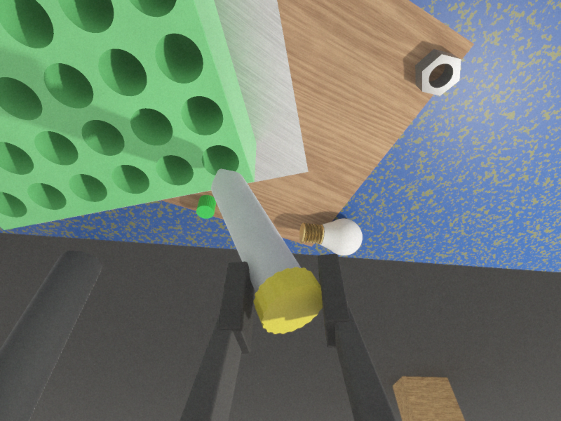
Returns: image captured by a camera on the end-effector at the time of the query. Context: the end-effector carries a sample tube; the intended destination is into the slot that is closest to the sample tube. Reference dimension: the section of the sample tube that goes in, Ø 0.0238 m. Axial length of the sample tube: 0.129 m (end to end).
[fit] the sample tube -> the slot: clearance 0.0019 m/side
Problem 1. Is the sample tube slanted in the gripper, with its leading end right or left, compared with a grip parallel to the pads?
Left
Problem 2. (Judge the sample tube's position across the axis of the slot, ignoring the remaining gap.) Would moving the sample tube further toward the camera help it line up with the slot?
Yes
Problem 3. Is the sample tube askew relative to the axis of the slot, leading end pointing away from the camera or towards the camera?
Away
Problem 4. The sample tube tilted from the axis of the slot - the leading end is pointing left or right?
Left
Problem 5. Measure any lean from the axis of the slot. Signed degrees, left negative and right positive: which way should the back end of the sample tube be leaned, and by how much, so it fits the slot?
-18°
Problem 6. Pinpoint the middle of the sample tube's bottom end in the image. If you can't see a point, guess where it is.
[221, 172]
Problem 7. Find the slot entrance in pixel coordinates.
[220, 161]
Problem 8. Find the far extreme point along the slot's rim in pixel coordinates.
[217, 176]
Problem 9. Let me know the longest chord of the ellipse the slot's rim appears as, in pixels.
38
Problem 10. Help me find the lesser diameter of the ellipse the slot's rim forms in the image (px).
31
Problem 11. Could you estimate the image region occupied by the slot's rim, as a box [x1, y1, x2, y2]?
[201, 145, 239, 176]
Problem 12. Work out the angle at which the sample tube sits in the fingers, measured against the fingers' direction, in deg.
23
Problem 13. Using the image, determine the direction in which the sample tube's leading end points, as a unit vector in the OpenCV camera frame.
[-0.39, -0.54, 0.75]
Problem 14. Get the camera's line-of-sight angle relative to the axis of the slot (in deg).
34
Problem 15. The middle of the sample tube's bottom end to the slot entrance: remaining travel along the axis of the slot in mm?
7.4 mm
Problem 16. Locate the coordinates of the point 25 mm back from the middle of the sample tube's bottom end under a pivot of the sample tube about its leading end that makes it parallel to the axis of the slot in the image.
[216, 193]
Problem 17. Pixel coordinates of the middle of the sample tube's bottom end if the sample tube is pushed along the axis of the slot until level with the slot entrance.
[222, 166]
